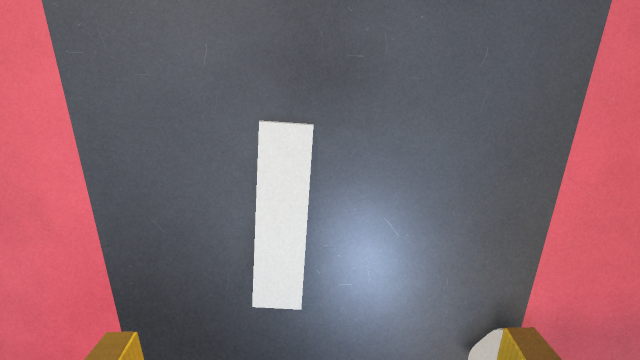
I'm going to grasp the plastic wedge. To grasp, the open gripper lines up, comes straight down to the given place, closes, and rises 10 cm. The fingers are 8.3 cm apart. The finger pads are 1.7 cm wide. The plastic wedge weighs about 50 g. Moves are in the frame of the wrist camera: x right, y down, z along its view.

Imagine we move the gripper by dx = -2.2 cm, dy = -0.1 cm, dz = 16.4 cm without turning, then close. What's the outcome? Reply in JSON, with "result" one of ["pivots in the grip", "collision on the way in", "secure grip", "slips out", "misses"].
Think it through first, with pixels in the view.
Open fingertips: (225, 241) and (350, 240)
Their height above the table: 0.7 cm
Way in: clear.
The fingers overlap it by 1.3 cm from their tips.
Width at the pads: 3.3 cm
Once gripped, the pads press on it head-on.
Weight: about 50 g
Center of mass: (281, 237), 0.4 cm horizontally from the middle of where it's gripped
The pads can hold that.
Answer: {"result": "secure grip"}

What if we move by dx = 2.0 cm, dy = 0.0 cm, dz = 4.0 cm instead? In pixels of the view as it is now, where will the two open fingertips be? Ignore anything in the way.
(258, 304) and (502, 301)

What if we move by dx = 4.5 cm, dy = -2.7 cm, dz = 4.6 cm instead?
(330, 222) and (564, 220)

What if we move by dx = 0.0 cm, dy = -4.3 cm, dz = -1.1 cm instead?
(119, 178) and (521, 174)
